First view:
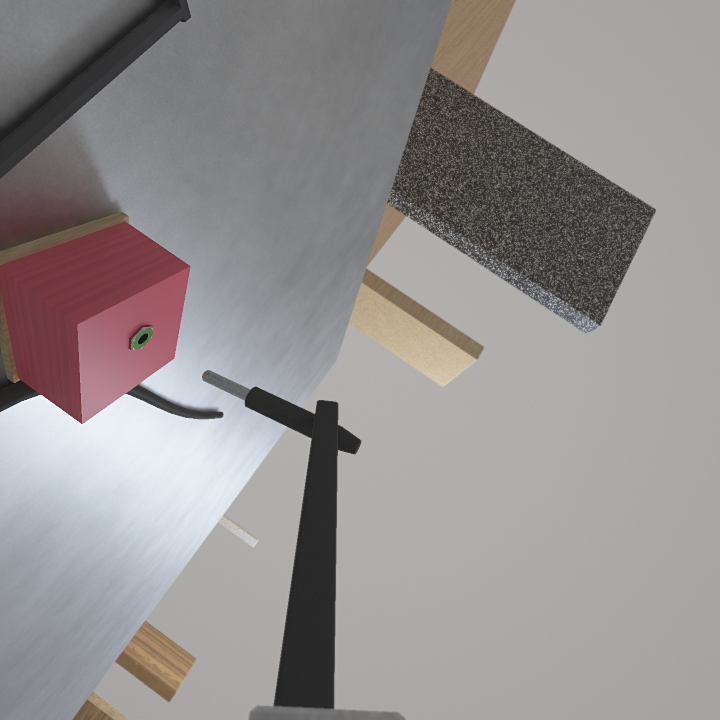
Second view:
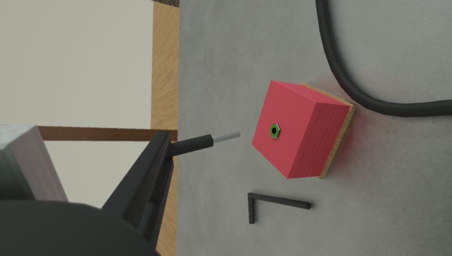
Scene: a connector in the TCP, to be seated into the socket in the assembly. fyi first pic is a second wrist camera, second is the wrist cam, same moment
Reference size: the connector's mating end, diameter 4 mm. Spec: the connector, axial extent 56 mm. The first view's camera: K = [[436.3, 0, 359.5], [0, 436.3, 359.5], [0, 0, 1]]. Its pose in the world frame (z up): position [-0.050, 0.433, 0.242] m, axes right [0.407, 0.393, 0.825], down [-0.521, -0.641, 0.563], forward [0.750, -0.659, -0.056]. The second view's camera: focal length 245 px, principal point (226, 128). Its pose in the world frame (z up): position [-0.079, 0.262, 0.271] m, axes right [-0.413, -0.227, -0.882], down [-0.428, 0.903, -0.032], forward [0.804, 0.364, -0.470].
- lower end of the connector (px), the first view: (205, 374)
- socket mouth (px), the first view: (143, 338)
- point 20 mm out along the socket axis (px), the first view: (191, 372)
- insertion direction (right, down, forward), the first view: [-0.82, -0.56, 0.06]
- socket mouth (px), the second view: (274, 130)
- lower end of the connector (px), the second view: (239, 133)
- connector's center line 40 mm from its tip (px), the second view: (172, 149)
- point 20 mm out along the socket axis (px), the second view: (247, 129)
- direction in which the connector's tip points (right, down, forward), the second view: [0.91, -0.21, 0.36]
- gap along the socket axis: 24.6 mm
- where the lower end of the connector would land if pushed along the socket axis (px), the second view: (272, 134)
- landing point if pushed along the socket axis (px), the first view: (144, 332)
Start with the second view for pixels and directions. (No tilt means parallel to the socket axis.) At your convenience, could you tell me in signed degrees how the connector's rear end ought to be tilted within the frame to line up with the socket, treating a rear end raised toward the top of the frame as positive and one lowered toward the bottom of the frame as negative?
+14°
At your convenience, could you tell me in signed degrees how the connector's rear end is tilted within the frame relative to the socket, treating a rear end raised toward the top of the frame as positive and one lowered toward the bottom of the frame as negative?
-14°
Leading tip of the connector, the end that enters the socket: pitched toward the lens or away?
Toward the lens
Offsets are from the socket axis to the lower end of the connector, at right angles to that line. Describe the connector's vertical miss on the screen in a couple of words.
Too far down
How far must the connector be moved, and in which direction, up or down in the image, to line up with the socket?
2.3 mm up
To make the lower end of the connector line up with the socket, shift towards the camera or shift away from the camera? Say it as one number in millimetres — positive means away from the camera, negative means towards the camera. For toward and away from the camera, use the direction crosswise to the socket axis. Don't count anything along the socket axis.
-1.6
